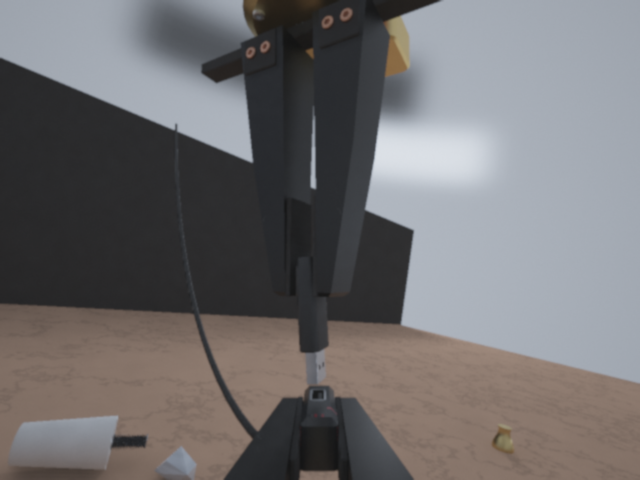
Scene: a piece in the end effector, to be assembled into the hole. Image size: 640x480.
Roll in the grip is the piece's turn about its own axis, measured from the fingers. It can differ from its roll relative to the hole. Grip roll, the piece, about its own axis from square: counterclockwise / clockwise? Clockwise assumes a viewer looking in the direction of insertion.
counterclockwise
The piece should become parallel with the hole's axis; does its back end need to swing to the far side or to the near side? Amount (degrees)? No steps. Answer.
near side, 2°
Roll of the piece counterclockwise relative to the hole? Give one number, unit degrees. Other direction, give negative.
-16
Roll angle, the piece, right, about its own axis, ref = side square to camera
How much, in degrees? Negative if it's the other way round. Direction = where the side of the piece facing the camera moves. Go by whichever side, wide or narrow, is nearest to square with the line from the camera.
-17
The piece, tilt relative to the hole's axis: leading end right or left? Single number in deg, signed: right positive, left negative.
4
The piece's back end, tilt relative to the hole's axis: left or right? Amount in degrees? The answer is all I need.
left, 4°
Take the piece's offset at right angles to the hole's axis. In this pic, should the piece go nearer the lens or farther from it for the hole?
Farther
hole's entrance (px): (318, 394)
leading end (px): (316, 380)
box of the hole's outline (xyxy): [311, 390, 324, 399]
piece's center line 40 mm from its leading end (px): (310, 278)
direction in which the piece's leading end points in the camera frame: [0.06, 0.98, -0.16]
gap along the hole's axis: 6.4 mm
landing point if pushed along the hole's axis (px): (316, 397)
